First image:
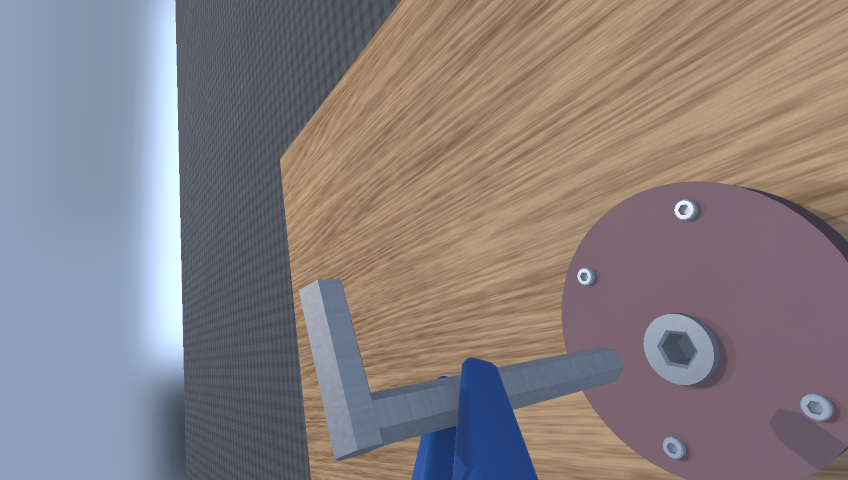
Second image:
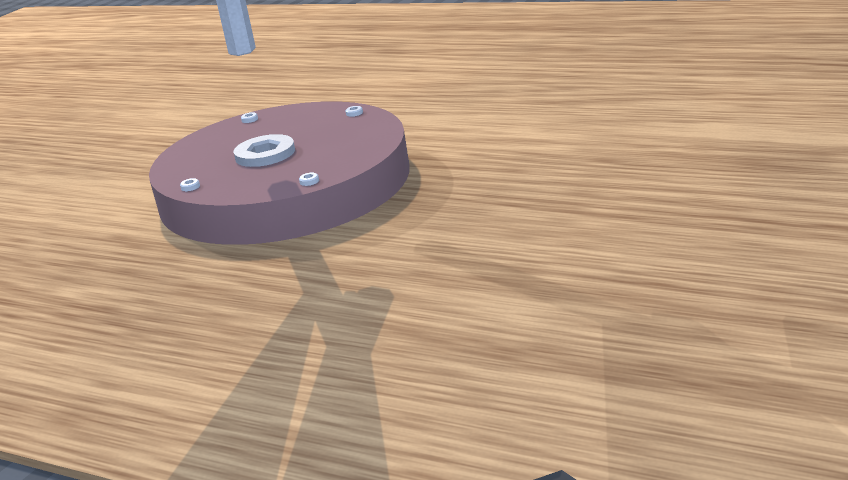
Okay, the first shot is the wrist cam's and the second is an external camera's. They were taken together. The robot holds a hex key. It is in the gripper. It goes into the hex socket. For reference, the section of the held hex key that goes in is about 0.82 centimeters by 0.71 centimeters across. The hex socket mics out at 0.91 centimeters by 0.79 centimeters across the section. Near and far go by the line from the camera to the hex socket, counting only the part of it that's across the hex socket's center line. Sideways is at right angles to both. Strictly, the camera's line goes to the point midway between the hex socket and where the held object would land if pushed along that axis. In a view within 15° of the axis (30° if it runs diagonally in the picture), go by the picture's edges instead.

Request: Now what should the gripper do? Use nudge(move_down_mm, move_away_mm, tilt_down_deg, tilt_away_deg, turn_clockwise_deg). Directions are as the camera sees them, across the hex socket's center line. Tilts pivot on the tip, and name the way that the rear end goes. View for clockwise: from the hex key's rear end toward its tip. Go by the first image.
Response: nudge(0.3, -0.2, 0, 0, 0)
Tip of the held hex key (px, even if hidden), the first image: (609, 363)
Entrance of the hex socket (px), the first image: (676, 349)
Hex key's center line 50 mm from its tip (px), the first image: (436, 404)
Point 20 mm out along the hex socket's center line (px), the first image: (634, 359)
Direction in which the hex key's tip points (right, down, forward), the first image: [0.81, 0.01, 0.58]
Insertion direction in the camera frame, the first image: [0.81, 0.01, 0.58]
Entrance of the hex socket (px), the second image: (263, 146)
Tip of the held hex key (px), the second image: (242, 52)
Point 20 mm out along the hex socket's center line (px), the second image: (249, 84)
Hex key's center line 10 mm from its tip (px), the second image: (235, 18)
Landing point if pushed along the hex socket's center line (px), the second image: (263, 145)
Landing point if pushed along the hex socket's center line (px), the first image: (675, 348)
